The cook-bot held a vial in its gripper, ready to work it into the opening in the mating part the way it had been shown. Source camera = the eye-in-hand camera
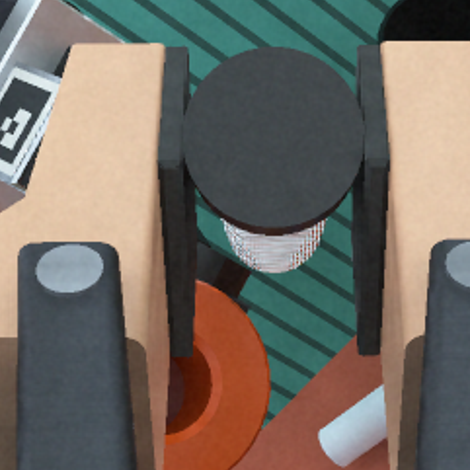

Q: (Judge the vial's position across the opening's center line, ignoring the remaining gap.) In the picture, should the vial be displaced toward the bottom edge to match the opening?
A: Yes
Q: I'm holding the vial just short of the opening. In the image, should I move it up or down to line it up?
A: down
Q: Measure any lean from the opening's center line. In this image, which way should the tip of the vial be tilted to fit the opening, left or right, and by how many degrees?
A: Left, 8.7 degrees
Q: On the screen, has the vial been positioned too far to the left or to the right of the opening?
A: It has been positioned too far to the right.
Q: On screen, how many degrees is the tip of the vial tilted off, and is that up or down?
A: 1.7°, up
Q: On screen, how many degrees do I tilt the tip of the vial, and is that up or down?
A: 1.7°, down
